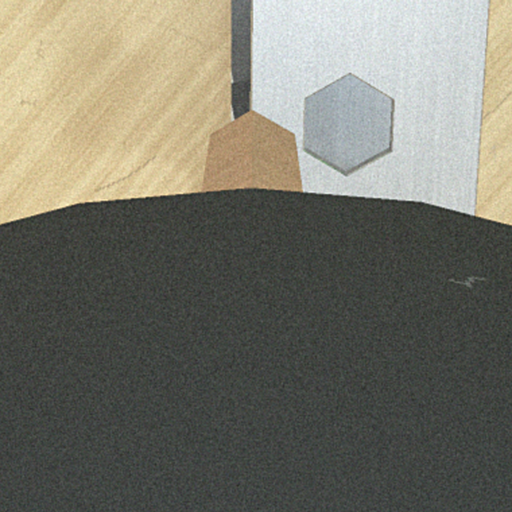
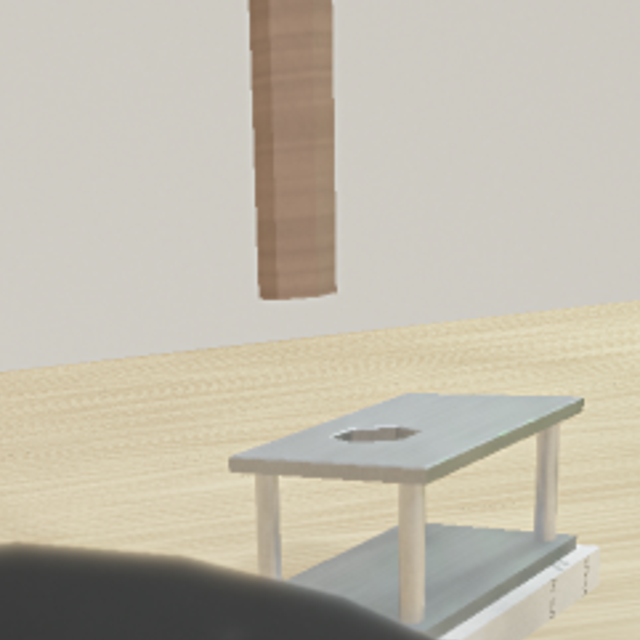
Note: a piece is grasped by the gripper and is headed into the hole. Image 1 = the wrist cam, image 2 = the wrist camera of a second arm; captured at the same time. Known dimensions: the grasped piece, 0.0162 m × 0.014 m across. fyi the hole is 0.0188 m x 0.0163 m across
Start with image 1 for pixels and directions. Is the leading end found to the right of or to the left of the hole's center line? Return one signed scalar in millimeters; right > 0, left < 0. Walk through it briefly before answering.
Leading end at (252, 158), hole at (348, 125)
Gap along the axis ≈ 28.4 mm
Pushed straight in, it lands at (252, 125)
Its miss has a component of 95.6 px left
Scale that way ≈ 5.39 px/mm
Offset = 95.6 / 5.39 = 17.7 mm
Answer: -17.7

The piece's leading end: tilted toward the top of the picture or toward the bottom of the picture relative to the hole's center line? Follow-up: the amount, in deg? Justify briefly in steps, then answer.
Leading end at (252, 158)
20 mm back along its center line: (252, 186)
If it were straight, that would be at (252, 186)
The difference has a component of 0.0 px toward the bottom of the picture
At about 6.43 px/mm, that's 0.0 / 6.43 = 0.0 mm
Its rear end leans asin(0.0 / 20) = 0° that way
Answer: 0 degrees
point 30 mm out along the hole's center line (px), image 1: (360, 159)
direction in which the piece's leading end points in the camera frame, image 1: [-0.02, -0.35, 0.94]
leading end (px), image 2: (297, 295)
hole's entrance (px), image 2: (375, 433)
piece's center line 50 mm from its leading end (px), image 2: (291, 32)
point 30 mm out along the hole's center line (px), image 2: (374, 285)
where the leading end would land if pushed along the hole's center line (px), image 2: (300, 431)

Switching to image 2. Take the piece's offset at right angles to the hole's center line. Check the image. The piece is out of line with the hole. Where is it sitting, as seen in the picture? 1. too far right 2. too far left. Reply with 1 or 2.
2

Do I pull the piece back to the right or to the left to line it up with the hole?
right
